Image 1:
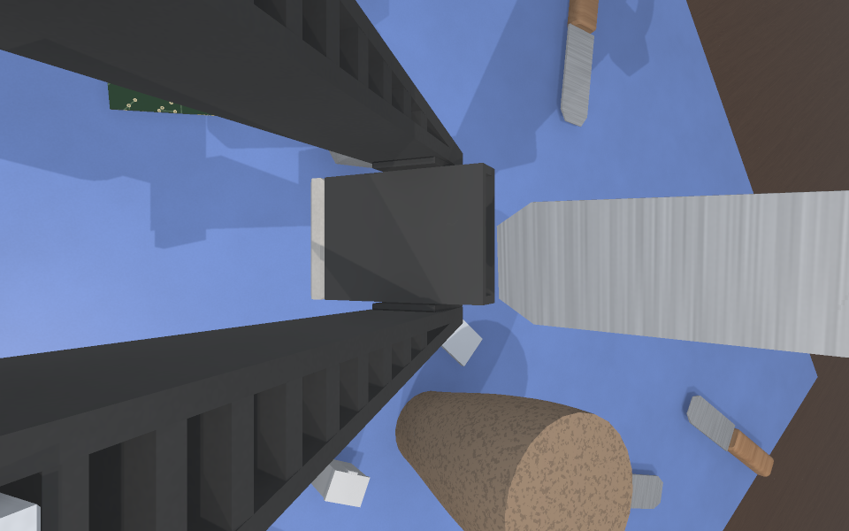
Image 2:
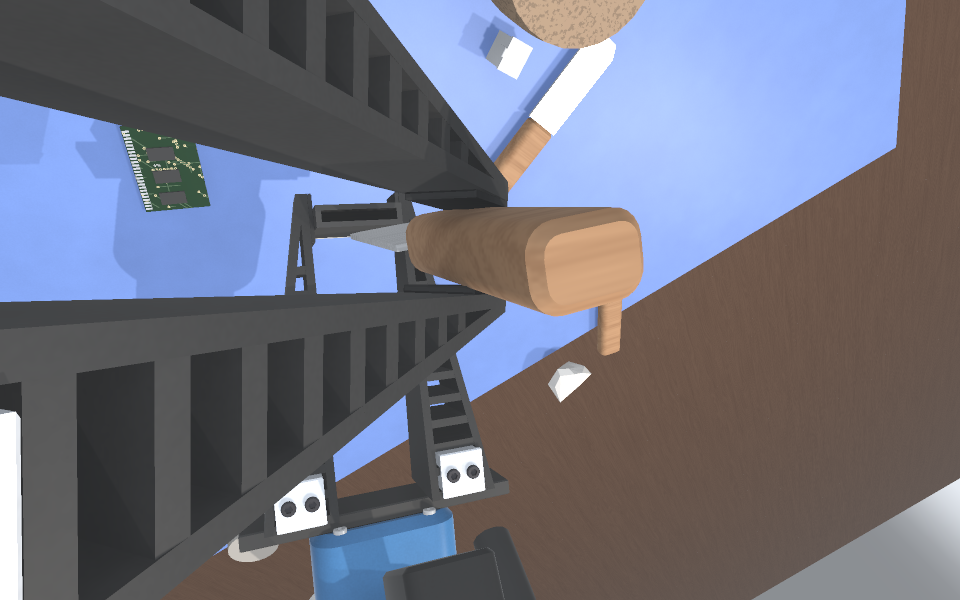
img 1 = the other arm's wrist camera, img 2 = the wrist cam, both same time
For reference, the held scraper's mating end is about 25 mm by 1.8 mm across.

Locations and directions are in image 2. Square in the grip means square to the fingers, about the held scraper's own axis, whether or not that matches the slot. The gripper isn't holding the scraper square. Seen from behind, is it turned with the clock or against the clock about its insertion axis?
It's turned against the clock.
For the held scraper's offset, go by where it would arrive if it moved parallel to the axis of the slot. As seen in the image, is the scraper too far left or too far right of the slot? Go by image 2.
Too far right
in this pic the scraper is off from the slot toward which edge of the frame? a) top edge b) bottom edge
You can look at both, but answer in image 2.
b
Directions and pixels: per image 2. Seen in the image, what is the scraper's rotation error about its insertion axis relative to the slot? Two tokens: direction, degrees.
anticlockwise 8
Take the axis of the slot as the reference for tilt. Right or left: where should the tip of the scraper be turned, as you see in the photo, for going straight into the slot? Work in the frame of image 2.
right
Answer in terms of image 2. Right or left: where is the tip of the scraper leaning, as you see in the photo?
left
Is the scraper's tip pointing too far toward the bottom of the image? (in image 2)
No
